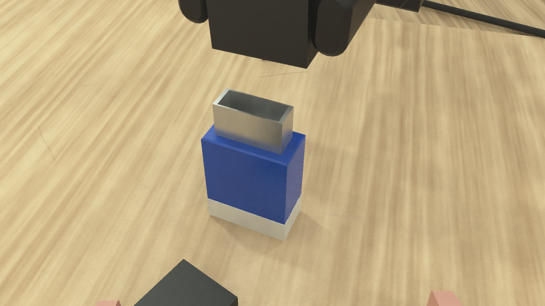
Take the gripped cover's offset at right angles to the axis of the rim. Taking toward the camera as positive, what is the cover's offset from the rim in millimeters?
6.6 mm
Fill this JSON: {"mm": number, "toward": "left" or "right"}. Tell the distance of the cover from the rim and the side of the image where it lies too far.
{"mm": 4.6, "toward": "right"}
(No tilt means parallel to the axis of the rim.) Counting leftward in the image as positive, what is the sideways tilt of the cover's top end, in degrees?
2.4°
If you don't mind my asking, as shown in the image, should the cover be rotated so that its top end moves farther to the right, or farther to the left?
Its top end should move 2.4° farther to the right.
